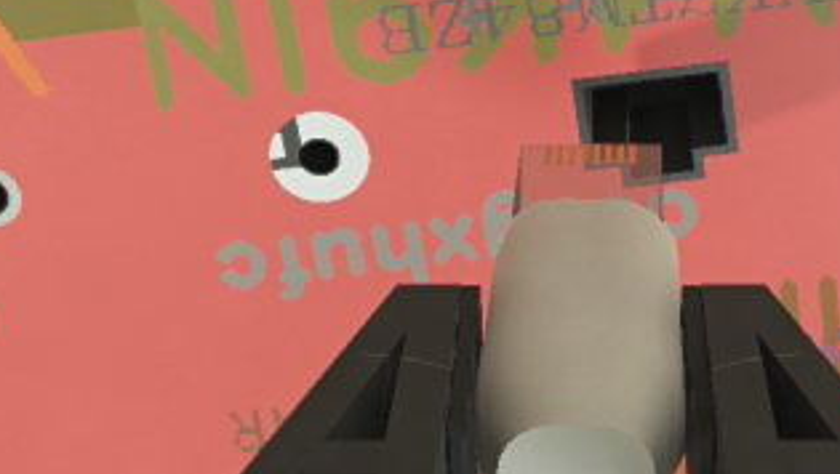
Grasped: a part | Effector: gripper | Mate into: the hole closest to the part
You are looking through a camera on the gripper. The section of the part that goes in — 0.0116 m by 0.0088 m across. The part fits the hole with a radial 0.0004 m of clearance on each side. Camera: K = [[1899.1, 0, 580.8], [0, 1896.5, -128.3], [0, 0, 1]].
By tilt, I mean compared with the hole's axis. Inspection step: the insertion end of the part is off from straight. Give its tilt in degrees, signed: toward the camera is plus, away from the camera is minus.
-2°

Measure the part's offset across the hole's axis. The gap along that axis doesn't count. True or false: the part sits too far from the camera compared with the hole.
False

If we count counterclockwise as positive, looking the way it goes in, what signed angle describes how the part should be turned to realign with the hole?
8°

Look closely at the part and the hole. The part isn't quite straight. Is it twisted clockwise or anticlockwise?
clockwise

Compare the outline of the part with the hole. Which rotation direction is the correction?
Counterclockwise

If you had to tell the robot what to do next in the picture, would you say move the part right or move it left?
I'd say move it right.

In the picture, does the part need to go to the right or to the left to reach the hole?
It needs to go to the right.

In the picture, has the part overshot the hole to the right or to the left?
It has overshot to the left.
